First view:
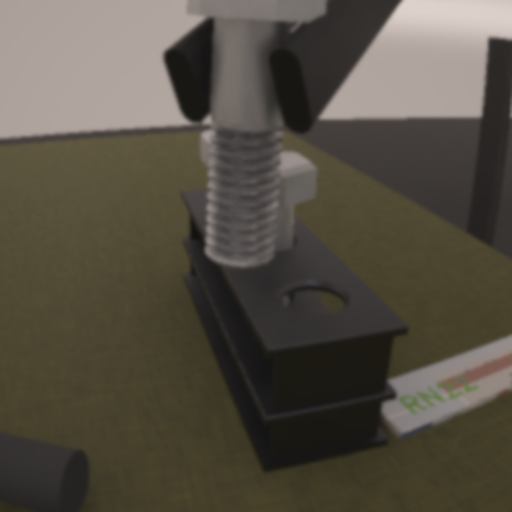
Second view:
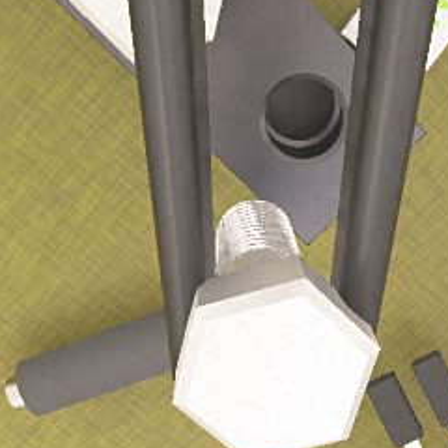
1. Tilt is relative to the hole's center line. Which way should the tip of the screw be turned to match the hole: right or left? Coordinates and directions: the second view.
Right

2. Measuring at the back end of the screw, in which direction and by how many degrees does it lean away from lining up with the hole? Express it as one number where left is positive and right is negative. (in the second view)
-3°

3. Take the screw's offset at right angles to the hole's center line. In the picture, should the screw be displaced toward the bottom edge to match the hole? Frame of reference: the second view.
No

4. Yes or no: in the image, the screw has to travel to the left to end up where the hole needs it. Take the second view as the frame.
No
